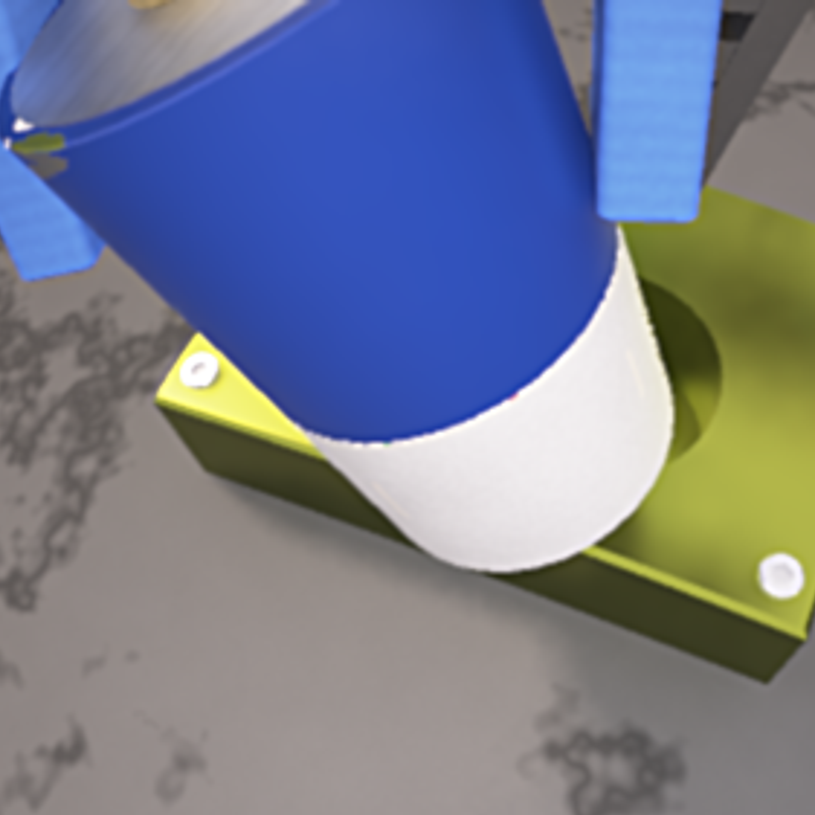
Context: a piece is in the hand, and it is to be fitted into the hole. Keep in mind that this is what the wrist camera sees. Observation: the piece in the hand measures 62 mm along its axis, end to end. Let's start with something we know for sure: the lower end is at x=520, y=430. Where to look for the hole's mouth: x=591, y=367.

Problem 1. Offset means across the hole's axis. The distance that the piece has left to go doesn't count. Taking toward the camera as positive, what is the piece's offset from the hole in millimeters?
16 mm

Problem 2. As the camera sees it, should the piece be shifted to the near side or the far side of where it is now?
the far side

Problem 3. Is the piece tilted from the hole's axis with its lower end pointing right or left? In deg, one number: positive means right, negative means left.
15.3

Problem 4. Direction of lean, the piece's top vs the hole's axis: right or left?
Left

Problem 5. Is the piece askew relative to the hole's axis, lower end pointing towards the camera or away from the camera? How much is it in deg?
1.0° towards

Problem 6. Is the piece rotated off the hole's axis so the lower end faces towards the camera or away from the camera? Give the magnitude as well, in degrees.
1.0° towards

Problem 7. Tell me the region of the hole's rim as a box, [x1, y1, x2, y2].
[459, 268, 722, 483]

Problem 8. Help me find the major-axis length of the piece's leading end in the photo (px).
305

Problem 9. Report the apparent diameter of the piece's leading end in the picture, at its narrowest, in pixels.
246

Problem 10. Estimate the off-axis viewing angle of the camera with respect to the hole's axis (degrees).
34.3

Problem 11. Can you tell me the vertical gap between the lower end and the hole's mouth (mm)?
11

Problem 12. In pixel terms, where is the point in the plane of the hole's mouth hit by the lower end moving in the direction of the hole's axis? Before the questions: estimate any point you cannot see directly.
x=524, y=477

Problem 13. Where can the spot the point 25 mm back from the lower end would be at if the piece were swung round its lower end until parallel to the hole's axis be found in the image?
x=510, y=283
